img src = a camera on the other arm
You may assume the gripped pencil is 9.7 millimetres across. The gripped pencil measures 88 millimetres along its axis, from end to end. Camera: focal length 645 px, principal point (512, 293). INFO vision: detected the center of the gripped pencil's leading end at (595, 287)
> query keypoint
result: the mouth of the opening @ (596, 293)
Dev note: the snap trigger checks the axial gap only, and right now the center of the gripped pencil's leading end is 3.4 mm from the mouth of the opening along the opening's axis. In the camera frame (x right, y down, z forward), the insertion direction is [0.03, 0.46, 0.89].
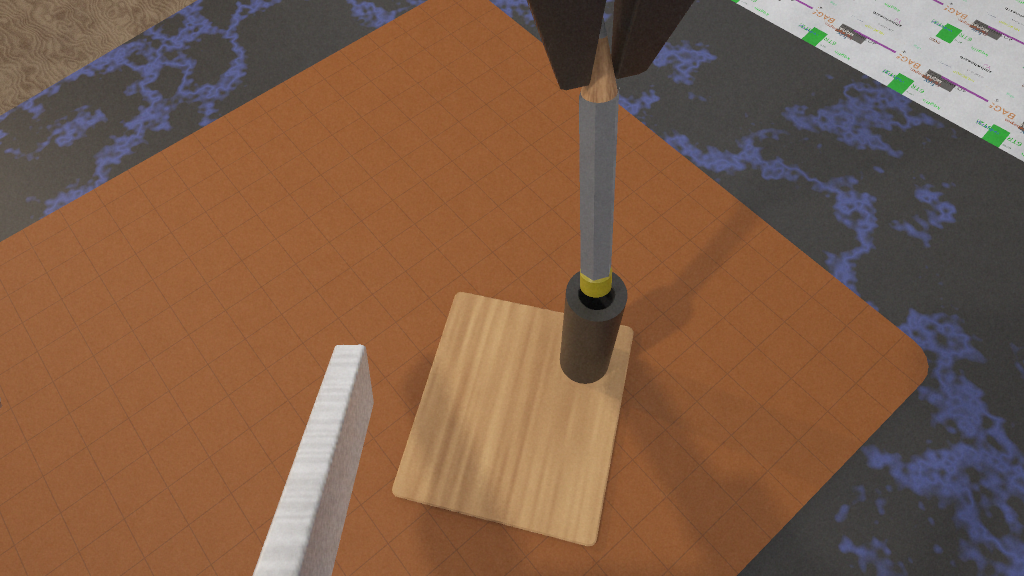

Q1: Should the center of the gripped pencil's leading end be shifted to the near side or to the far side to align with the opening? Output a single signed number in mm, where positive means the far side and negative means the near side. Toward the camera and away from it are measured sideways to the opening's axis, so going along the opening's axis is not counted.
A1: 0
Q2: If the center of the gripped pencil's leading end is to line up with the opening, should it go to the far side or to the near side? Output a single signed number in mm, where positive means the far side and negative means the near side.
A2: 0
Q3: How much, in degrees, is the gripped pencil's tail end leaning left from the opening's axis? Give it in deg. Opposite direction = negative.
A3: 5.7
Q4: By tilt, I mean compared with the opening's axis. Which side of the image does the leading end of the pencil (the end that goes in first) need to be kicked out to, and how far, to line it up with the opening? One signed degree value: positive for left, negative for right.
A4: 5.7°
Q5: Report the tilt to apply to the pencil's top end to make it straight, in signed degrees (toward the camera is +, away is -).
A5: +10.8°
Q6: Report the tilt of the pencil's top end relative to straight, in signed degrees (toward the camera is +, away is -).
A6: -10.8°
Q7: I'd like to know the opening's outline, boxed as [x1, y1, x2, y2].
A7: [578, 278, 614, 309]
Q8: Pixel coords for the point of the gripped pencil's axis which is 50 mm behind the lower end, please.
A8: (597, 160)
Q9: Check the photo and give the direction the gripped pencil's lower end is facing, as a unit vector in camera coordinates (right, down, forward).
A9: [0.09, 0.63, 0.77]
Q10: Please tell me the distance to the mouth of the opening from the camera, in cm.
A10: 20.5 cm
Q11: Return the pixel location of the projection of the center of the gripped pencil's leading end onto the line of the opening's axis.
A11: (597, 288)
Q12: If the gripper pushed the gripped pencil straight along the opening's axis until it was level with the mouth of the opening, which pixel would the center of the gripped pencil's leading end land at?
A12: (594, 292)
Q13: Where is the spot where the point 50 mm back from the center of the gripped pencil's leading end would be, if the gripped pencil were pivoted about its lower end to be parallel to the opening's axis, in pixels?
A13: (612, 190)
